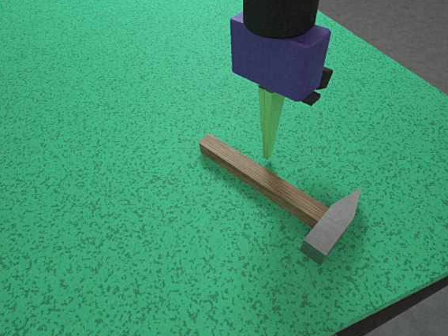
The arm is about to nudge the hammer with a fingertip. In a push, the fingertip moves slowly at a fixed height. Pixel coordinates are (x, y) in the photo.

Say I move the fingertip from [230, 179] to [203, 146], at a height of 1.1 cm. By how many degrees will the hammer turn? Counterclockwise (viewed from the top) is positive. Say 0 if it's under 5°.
0
